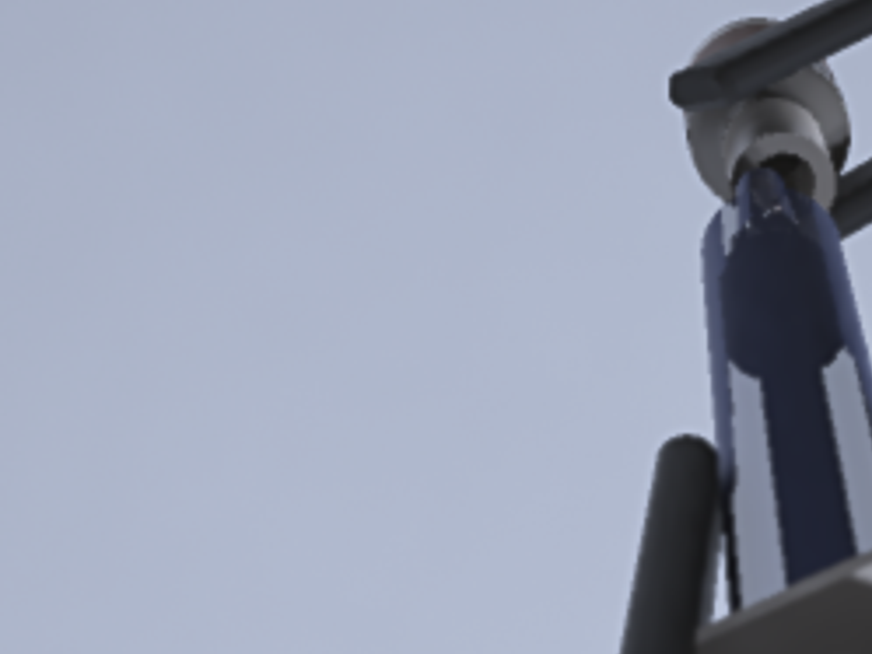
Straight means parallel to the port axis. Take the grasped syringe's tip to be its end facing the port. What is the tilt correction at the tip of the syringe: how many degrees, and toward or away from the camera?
4° away from the camera

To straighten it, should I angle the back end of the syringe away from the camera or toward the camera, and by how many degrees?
Toward the camera, 4 degrees

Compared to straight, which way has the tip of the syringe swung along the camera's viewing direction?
Toward the camera

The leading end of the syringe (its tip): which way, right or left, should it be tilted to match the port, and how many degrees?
Left, 2°

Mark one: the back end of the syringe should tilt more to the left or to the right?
right

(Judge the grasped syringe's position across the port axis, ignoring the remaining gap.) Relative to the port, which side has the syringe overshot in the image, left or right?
Left

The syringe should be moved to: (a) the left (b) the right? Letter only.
b

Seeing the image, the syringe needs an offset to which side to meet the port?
The right
